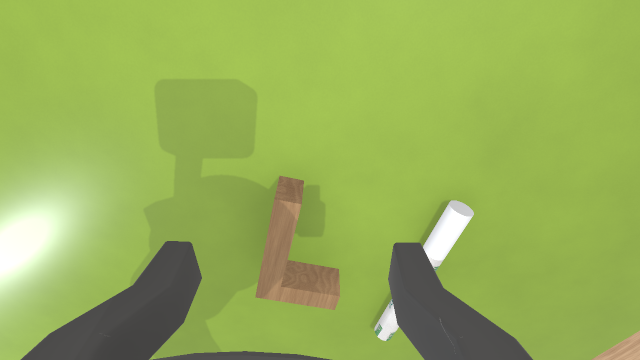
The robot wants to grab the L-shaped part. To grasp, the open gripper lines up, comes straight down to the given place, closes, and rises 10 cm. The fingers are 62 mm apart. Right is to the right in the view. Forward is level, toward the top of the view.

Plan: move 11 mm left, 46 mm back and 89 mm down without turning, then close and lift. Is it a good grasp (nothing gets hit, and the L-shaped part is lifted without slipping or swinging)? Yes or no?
Yes
